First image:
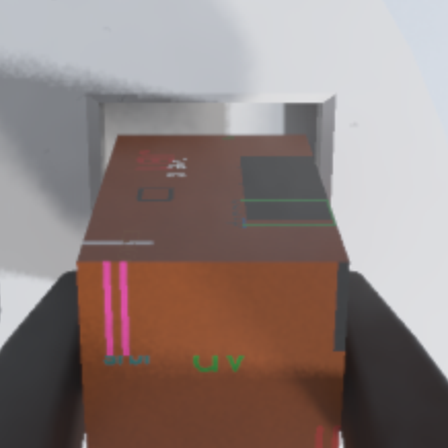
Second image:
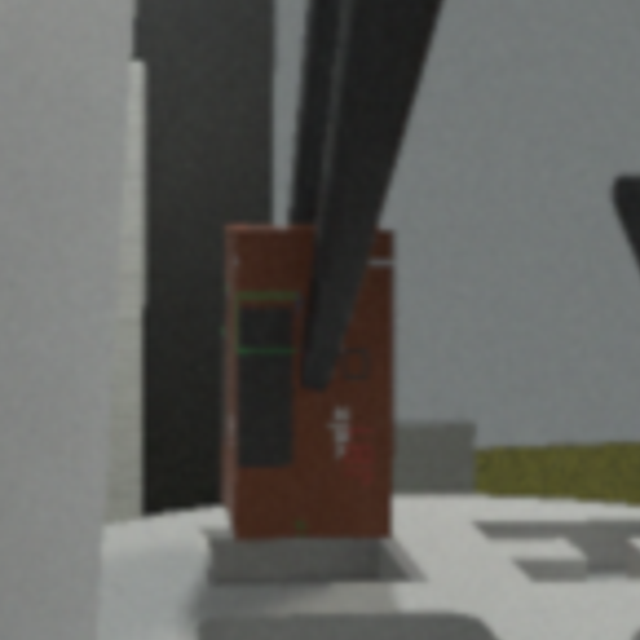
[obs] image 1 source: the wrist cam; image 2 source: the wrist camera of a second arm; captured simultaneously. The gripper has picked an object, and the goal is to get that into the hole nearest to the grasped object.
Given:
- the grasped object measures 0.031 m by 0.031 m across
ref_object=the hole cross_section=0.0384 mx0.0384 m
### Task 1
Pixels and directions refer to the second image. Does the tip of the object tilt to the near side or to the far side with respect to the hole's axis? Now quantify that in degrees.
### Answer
0°
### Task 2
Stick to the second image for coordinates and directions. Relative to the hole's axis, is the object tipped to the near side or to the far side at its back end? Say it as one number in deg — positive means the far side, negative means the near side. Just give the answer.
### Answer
0
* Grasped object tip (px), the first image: (211, 223)
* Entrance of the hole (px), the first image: (210, 213)
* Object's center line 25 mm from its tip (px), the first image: (211, 276)
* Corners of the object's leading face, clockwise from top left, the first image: (117, 134), (305, 134), (299, 307), (123, 307)
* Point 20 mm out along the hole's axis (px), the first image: (211, 251)
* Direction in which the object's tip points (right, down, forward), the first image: [0.00, -0.40, 0.92]
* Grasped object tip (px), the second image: (303, 519)
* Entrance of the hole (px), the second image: (305, 553)
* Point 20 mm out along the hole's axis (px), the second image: (306, 456)
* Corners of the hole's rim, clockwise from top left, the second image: (206, 530), (379, 527), (418, 578), (218, 582)
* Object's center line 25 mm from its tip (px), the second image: (304, 398)
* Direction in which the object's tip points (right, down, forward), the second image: [-0.01, 1.00, 0.02]
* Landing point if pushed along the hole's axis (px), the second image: (303, 553)
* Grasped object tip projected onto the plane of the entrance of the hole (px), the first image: (211, 210)
